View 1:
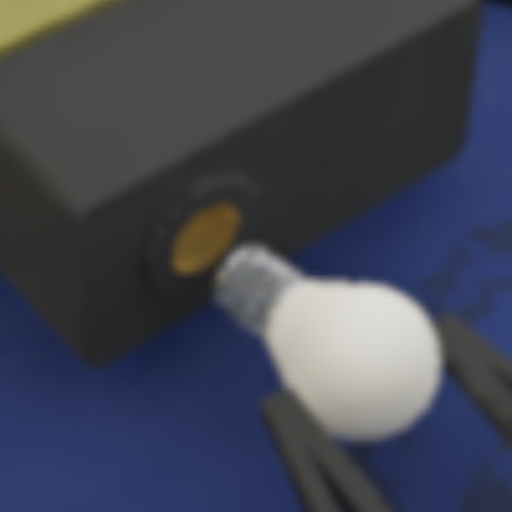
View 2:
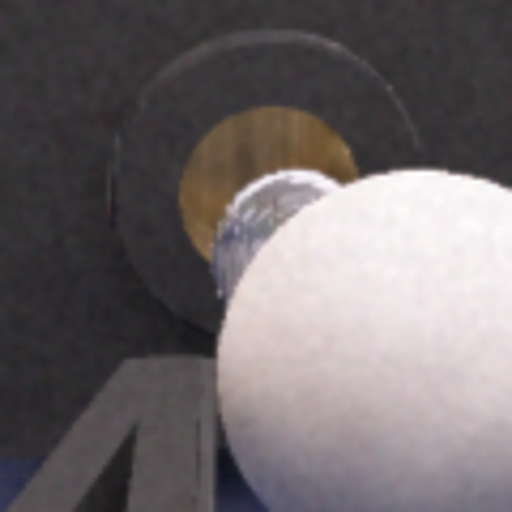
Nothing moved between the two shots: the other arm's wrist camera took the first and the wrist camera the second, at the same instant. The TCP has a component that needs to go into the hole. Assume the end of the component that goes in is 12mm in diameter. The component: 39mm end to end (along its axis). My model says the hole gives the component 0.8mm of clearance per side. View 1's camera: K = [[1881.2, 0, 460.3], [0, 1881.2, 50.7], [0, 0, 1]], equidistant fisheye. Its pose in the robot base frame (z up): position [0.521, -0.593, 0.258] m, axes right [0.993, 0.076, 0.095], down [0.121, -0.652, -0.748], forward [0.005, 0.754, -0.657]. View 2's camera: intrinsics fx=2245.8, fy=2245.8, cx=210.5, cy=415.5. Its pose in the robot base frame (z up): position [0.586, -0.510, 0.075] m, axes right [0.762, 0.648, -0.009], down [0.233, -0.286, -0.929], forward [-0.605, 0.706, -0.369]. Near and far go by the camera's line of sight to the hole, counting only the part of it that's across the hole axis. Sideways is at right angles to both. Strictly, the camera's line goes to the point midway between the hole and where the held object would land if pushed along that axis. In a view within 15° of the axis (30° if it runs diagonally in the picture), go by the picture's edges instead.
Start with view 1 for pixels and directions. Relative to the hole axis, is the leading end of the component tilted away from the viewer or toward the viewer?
toward

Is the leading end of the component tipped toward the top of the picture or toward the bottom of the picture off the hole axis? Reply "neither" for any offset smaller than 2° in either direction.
down

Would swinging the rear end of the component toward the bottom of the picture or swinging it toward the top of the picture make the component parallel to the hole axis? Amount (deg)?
down, 7.1°

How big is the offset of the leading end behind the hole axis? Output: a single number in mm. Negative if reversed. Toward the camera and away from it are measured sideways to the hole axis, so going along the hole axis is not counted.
1.2

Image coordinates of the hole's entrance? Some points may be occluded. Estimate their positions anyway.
(205, 239)

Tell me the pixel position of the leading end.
(237, 275)

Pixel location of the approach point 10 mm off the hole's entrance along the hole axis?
(243, 274)

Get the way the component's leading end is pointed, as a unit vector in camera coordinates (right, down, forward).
[-0.78, -0.47, 0.41]

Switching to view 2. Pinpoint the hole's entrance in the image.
(269, 195)

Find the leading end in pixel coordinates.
(287, 247)

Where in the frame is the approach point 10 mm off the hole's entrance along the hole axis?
(291, 234)

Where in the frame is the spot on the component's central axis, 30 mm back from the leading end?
(439, 394)

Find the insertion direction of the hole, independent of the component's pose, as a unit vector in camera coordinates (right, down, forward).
[-0.13, -0.37, 0.92]

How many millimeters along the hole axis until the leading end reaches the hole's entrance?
8.6 mm

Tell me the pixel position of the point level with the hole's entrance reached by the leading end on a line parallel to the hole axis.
(269, 213)

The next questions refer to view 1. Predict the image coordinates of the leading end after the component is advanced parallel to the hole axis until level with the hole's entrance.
(205, 244)

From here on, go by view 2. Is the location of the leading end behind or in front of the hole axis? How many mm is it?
behind, 1.2 mm
